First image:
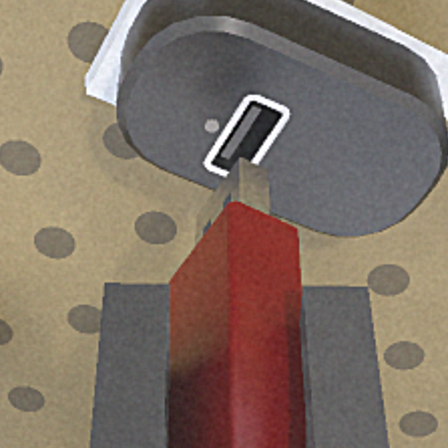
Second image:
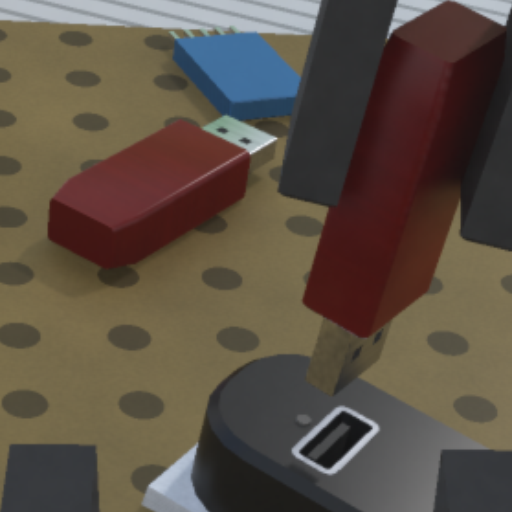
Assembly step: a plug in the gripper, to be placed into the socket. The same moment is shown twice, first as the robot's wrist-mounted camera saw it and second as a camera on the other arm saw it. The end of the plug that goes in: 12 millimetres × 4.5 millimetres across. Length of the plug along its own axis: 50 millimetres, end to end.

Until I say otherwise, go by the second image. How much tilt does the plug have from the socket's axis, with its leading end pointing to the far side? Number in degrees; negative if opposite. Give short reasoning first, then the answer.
Leading end at (342, 370)
30 mm back along its center line: (403, 179)
If it were straight, that would be at (400, 178)
The difference has a component of 0.4 px to the near side
At about 4.23 px/mm, that's 0.4 / 4.23 = 0.1 mm
Its rear end leans asin(0.1 / 30) = 0° that way
=> 0
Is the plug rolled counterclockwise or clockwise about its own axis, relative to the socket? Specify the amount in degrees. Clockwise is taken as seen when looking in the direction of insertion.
3° clockwise
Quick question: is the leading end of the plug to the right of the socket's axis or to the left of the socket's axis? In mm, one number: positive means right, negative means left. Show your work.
Leading end at (342, 370), socket at (336, 439)
Gap along the axis ≈ 11.7 mm
Pushed straight in, it lands at (321, 437)
Its miss has a component of 14.4 px left
Scale that way ≈ 7.36 px/mm
Offset = 14.4 / 7.36 = 2.0 mm
=> -2.0
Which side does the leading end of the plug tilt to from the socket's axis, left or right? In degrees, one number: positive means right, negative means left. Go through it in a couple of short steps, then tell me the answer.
Leading end at (342, 370)
30 mm back along its center line: (403, 179)
If it were straight, that would be at (400, 178)
The difference has a component of 2.4 px right
At about 8.34 px/mm, that's 2.4 / 8.34 = 0.3 mm
Its rear end leans asin(0.3 / 30) = 1° that way, so its leading end points left
=> -1
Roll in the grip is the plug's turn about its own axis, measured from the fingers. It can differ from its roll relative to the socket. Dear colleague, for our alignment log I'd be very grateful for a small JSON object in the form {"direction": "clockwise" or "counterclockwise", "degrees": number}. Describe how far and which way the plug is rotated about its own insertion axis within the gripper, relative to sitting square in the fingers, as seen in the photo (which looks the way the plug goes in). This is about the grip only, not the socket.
{"direction": "clockwise", "degrees": 29}
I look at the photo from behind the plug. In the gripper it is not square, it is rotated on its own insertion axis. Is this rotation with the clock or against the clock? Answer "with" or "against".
with
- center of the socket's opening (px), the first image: (246, 139)
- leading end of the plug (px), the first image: (231, 193)
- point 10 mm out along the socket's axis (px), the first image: (246, 184)
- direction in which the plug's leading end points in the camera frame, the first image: [0.03, -0.70, 0.71]
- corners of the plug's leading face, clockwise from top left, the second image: (303, 381), (352, 343), (379, 360), (331, 398)
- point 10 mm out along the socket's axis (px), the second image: (353, 383)
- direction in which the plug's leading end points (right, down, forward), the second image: [-0.18, 0.73, 0.66]
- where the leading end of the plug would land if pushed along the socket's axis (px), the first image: (231, 139)
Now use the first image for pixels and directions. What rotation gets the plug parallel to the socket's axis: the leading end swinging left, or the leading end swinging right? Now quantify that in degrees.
1° right
